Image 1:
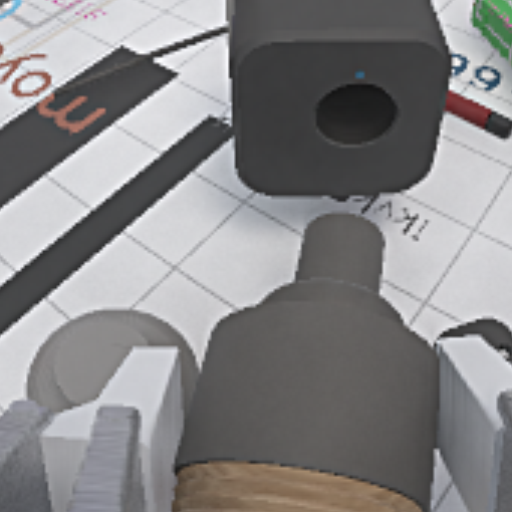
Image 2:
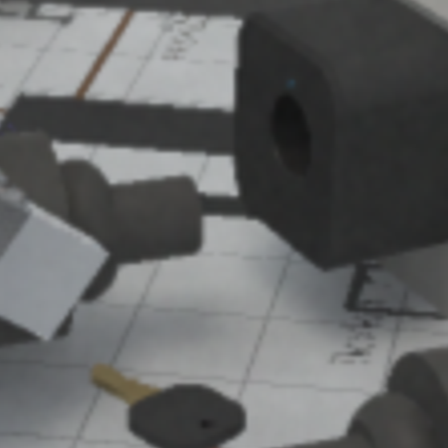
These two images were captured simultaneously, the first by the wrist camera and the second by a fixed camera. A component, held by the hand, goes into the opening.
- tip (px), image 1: [344, 237]
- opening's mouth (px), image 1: [355, 116]
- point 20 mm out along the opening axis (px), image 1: [365, 175]
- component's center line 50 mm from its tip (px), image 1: [312, 430]
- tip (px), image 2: [193, 214]
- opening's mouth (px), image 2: [289, 135]
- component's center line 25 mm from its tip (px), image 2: [91, 228]
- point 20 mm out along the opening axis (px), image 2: [216, 150]
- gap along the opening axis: 24 mm
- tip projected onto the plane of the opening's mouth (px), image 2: [280, 195]
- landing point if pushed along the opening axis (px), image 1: [336, 166]
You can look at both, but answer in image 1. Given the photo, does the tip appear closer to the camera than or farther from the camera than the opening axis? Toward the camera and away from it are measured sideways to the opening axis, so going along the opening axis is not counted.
farther
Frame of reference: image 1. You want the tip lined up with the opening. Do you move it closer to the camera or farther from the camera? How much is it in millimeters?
closer, 17 mm
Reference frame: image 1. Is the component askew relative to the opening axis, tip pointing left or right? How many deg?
right, 12°
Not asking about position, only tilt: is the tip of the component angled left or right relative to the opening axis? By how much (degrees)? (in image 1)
right, 12°
